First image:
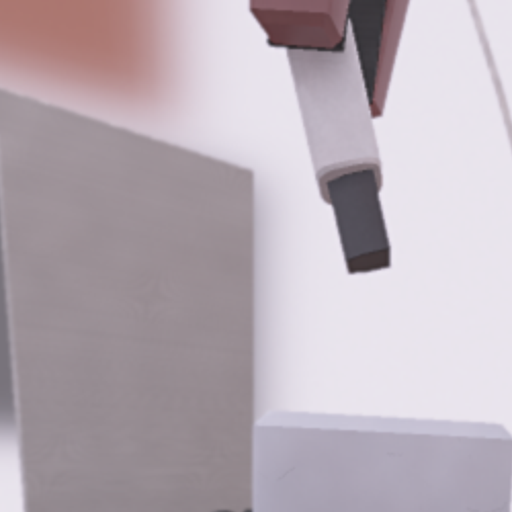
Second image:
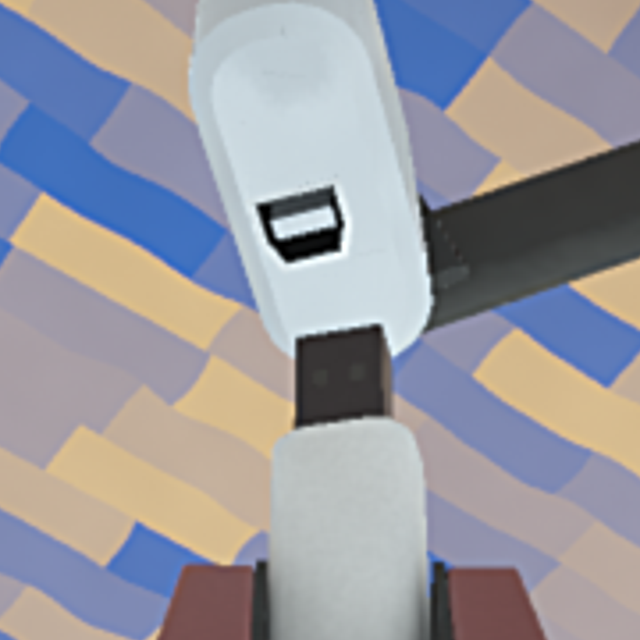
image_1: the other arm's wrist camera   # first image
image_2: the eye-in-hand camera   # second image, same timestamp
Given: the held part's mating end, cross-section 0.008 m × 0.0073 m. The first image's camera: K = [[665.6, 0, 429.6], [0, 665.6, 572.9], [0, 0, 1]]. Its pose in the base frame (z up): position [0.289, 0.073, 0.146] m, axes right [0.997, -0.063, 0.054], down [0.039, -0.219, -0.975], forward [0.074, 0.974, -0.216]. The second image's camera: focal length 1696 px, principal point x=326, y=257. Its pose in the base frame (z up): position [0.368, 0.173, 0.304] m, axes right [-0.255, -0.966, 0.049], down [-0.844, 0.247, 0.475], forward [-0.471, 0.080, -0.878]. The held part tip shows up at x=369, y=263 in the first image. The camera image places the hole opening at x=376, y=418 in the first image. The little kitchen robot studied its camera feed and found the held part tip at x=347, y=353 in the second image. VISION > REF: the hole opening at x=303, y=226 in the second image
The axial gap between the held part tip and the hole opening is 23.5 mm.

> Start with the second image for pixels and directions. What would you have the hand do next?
Swing the held part's back end 16.4° nearer to the camera, pivoting on its leading end. Shift the held part 3.9 mm to the left and 1.1 mm nearer to the camera. Then slide it straight in.
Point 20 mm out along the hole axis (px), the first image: x=380, y=293
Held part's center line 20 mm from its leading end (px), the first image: x=339, y=131
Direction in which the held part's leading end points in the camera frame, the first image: [0.22, 0.97, 0.11]
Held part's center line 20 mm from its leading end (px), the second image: x=348, y=531
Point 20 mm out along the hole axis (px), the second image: x=305, y=325
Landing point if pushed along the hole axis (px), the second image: x=341, y=234
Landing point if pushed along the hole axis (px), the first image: x=363, y=416
